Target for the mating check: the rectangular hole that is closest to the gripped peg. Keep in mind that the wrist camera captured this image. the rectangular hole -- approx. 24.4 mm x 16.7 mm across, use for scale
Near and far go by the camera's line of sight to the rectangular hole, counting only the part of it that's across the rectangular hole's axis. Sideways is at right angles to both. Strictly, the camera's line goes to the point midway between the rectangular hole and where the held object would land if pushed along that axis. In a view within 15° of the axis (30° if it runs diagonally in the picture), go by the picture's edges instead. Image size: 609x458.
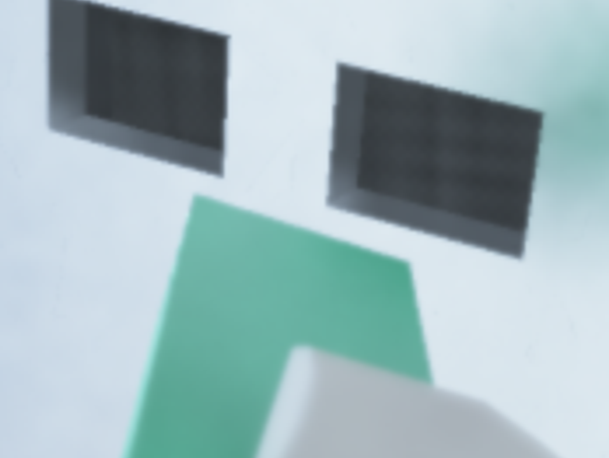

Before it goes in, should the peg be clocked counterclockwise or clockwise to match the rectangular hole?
counterclockwise
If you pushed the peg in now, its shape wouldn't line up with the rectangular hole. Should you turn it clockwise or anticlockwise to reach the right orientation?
Turn it anticlockwise.
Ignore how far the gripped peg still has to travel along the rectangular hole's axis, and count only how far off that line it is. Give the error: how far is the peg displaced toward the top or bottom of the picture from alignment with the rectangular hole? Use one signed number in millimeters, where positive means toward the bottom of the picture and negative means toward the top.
+3.1 mm
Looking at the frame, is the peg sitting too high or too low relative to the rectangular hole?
Too low
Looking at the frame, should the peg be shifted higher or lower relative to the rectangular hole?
Higher
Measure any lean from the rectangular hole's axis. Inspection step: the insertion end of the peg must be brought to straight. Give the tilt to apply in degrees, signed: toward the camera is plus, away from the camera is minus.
26°
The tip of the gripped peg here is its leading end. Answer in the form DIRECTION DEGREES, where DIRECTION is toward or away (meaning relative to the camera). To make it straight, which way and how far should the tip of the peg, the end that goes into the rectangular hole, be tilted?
toward 26
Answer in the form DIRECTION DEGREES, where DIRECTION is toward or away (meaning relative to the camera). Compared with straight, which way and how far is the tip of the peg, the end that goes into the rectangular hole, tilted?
away 26
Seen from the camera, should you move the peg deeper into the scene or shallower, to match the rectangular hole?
Shallower
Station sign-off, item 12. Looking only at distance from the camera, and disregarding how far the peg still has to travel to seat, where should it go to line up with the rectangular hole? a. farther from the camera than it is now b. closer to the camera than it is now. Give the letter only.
b
